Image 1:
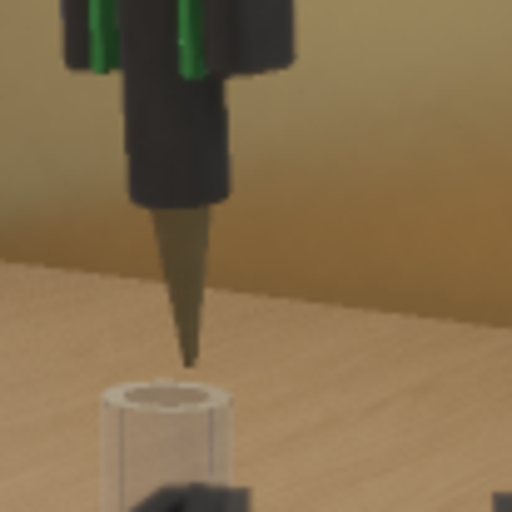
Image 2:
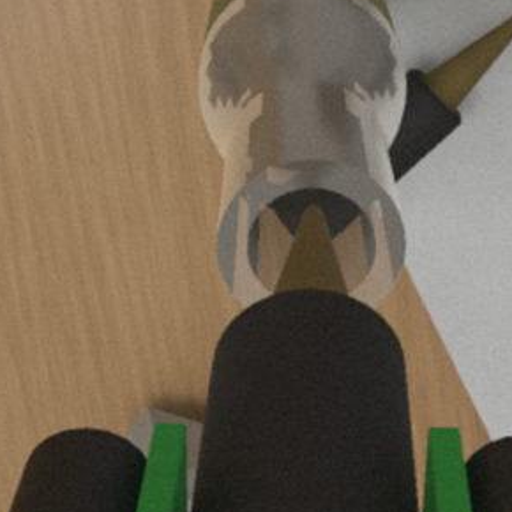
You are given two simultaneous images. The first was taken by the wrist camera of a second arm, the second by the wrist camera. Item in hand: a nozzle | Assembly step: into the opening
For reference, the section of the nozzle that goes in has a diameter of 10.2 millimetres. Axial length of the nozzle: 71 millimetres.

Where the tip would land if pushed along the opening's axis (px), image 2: (312, 199)
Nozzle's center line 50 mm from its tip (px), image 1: (172, 57)
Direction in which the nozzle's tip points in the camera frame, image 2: [-0.03, -0.40, 0.92]
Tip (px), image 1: (190, 366)
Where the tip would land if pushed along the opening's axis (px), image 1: (190, 390)

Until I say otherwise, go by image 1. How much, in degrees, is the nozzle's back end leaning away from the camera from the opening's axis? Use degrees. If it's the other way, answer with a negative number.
-2

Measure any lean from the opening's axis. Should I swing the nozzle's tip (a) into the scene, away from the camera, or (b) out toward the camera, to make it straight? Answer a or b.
b
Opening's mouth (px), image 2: (311, 247)
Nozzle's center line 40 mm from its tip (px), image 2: (306, 463)
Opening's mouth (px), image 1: (167, 396)
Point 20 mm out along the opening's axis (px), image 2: (316, 338)

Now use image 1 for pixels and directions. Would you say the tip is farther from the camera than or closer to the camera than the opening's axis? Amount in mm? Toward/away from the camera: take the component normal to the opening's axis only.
Farther, 4.4 mm

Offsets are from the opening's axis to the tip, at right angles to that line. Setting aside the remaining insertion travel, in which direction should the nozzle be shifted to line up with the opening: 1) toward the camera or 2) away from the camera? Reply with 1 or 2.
1
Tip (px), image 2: (313, 214)

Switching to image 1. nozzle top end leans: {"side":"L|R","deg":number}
{"side":"L","deg":4}

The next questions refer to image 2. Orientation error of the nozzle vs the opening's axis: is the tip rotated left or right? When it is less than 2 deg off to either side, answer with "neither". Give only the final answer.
Right
